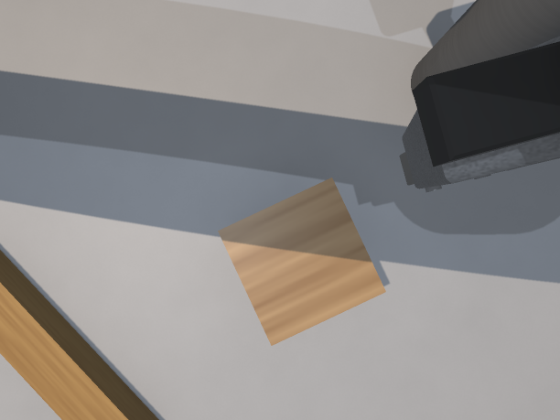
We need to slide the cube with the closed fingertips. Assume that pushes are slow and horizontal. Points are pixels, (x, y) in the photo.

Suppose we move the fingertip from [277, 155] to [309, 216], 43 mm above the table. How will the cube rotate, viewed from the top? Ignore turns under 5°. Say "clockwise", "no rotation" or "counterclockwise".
clockwise
